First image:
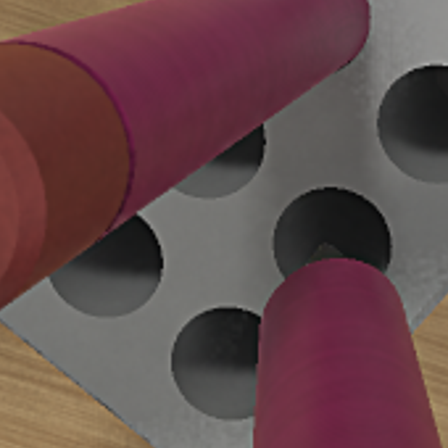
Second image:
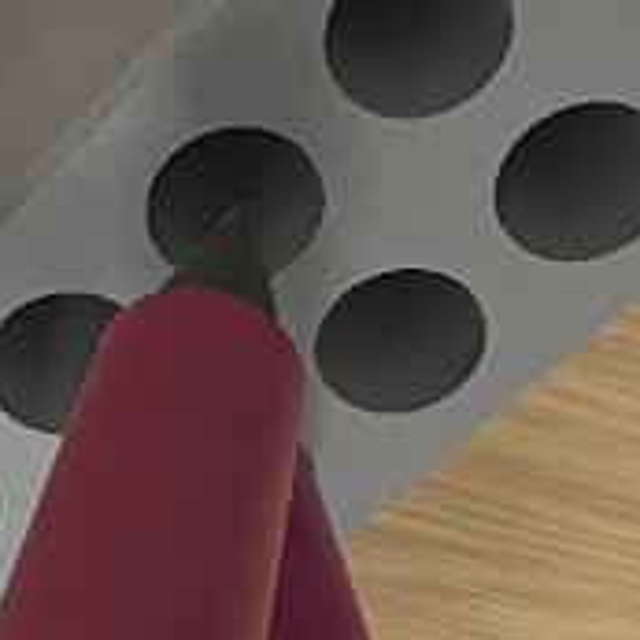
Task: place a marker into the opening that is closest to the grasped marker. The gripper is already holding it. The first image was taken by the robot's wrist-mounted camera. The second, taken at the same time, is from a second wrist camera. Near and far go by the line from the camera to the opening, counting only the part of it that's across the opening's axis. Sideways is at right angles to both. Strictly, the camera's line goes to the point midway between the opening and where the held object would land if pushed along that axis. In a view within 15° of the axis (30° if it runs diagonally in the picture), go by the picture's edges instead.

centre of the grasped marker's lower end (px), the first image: [325, 248]
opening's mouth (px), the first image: [332, 245]
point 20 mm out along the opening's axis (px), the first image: [287, 304]
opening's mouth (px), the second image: [234, 208]
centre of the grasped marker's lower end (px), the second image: [245, 207]
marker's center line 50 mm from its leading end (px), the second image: [142, 585]
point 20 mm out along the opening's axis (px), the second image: [278, 328]
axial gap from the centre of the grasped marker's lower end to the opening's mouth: 0 mm
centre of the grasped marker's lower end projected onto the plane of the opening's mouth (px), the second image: [244, 205]
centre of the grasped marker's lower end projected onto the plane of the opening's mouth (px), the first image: [325, 247]

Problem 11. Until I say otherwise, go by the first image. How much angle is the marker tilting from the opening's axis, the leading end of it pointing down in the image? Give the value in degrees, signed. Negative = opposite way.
1

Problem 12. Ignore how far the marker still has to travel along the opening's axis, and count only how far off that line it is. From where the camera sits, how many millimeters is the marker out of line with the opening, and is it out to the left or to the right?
1 mm, to the left

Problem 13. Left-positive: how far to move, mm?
-1 mm

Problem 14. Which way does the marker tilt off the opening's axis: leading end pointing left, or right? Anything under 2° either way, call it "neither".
left

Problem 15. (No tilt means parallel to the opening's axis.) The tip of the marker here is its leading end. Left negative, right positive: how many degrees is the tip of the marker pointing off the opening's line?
-16°
